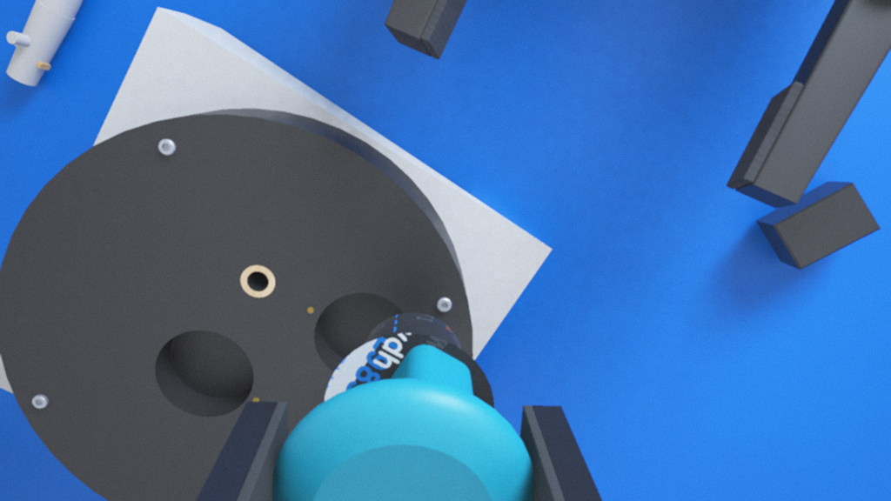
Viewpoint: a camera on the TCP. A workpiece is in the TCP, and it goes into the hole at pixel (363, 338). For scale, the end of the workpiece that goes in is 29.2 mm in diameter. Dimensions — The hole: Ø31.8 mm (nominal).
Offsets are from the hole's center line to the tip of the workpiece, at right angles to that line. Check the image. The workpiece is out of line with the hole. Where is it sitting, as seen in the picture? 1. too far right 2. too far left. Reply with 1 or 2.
1
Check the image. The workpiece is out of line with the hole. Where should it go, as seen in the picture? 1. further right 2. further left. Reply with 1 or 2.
2
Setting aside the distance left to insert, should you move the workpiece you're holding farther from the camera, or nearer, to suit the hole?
Farther
